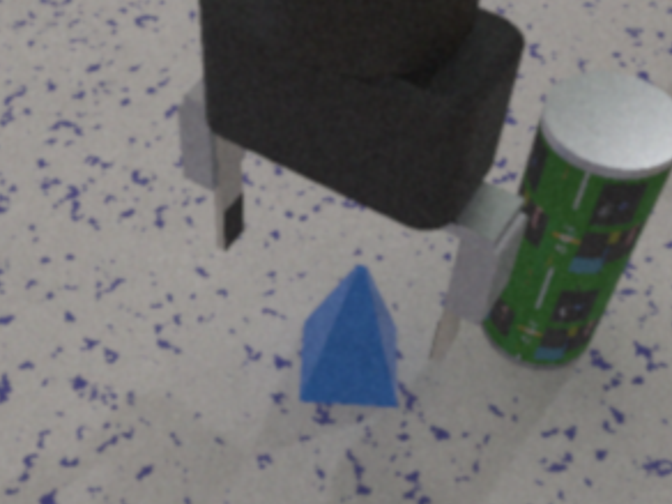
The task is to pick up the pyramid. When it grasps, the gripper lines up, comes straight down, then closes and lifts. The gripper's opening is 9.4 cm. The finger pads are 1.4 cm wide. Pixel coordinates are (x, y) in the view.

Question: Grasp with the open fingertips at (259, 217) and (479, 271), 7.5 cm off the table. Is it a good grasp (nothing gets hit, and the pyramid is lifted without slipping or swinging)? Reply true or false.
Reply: false
